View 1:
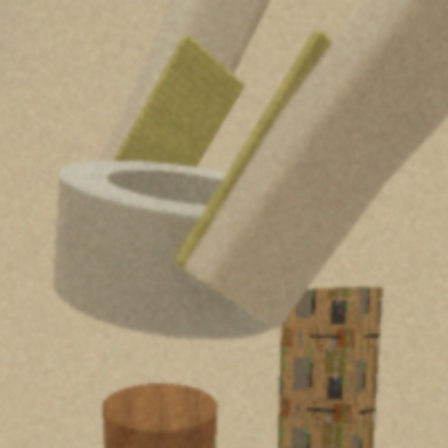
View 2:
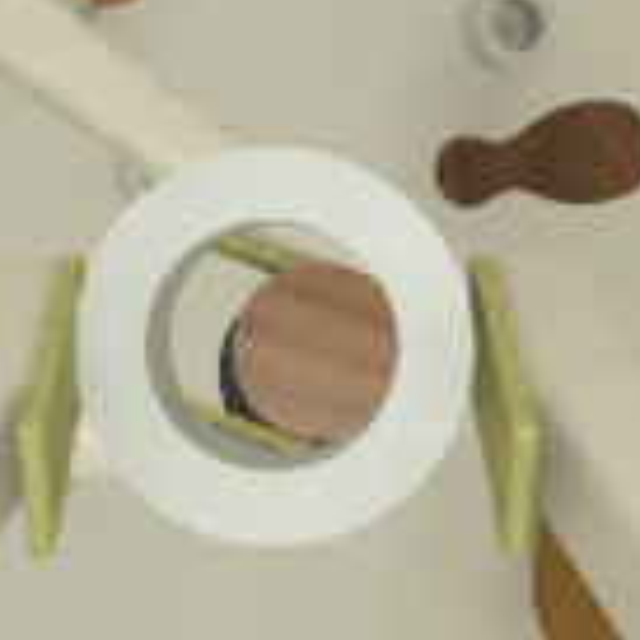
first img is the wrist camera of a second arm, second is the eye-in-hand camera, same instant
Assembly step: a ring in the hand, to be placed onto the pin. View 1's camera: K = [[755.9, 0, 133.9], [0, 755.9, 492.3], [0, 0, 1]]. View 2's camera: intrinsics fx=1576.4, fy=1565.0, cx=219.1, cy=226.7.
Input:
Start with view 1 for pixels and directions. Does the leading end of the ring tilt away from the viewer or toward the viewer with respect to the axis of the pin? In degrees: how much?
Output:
away, 1°
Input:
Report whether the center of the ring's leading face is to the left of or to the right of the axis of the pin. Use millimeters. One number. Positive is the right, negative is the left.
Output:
1.5
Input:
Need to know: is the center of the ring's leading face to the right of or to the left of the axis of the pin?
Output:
right
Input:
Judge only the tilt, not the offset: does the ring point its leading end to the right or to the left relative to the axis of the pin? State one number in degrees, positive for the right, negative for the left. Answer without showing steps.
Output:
-8
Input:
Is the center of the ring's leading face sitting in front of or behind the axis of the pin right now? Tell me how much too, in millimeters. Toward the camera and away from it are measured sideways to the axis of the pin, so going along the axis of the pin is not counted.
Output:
in front, 3.5 mm
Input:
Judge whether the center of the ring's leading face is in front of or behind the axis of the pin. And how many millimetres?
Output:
in front, 3.5 mm
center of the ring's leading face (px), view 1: (170, 295)
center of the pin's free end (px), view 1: (159, 405)
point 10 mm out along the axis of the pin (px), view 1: (159, 341)
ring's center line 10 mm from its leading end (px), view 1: (181, 219)
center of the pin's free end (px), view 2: (320, 350)
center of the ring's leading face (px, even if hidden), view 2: (282, 338)
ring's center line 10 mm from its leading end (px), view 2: (274, 343)
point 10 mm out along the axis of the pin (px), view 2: (323, 343)
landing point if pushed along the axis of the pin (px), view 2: (282, 350)
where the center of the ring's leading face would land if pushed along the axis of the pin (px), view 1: (169, 415)
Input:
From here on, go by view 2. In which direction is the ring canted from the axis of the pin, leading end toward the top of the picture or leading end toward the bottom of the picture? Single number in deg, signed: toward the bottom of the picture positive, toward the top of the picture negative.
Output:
-7
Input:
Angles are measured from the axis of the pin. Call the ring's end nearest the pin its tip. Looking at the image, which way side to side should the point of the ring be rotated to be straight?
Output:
Left
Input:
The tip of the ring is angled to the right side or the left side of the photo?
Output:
It is angled to the right side.
